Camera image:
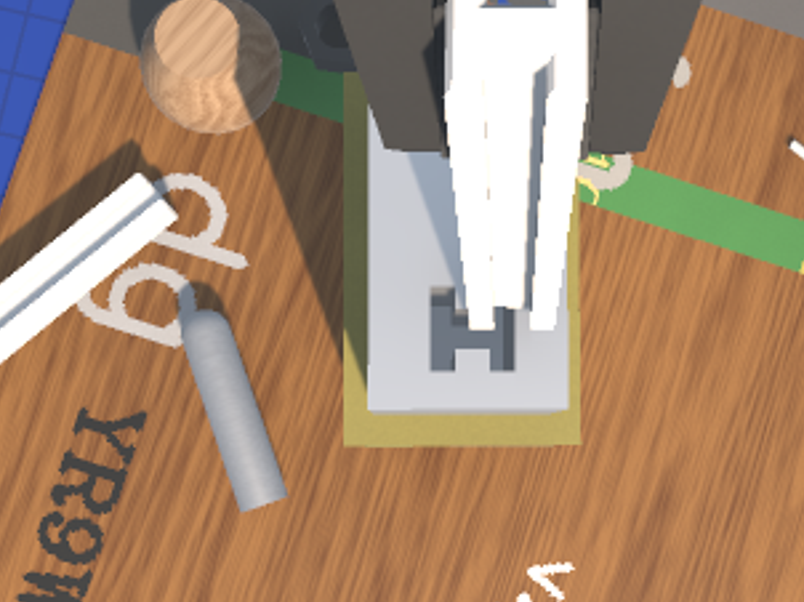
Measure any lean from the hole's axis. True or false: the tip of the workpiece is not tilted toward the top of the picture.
True
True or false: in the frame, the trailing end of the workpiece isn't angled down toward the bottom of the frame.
True
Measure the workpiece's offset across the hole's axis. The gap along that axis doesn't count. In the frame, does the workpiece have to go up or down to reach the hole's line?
It has to go down in the frame.
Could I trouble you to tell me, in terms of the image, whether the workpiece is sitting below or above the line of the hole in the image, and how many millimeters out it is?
Above, 5.6 mm
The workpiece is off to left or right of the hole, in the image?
Right
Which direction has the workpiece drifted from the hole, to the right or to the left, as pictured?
It has drifted to the right.
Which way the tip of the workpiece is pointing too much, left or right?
It points too much to the right.
